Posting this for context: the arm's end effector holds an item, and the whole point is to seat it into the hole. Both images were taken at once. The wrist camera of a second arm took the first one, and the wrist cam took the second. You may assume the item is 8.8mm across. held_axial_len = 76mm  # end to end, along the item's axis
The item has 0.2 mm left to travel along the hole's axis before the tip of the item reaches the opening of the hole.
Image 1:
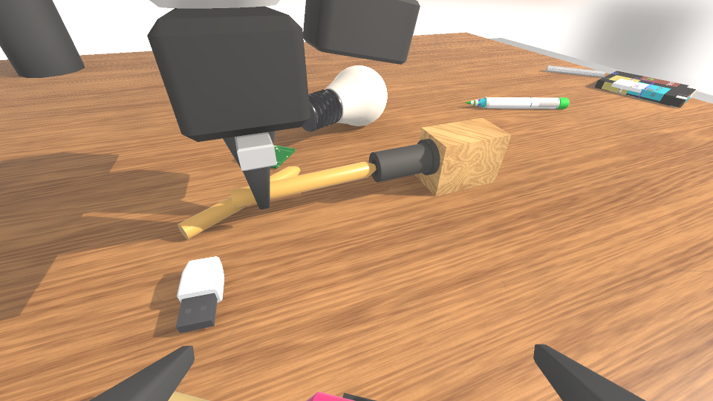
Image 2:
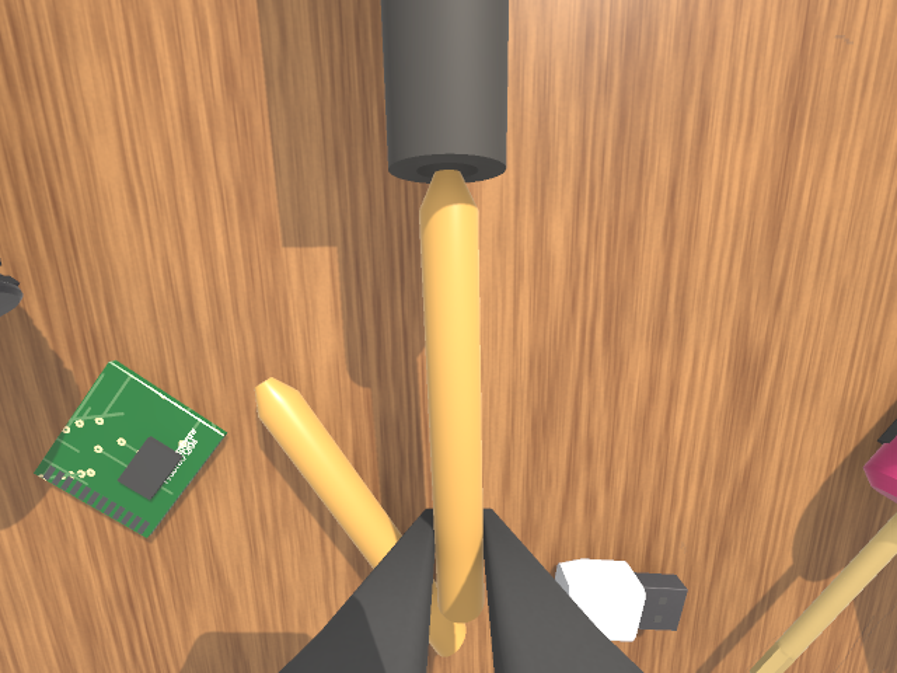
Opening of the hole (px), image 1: [374, 167]
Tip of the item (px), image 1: [374, 167]
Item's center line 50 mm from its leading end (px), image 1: [285, 187]
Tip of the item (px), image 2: [447, 172]
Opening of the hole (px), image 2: [447, 171]
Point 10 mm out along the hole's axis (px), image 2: [448, 242]
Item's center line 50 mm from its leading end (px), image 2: [457, 480]
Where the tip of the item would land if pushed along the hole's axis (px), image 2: [447, 171]
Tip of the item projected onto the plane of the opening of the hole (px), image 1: [374, 167]
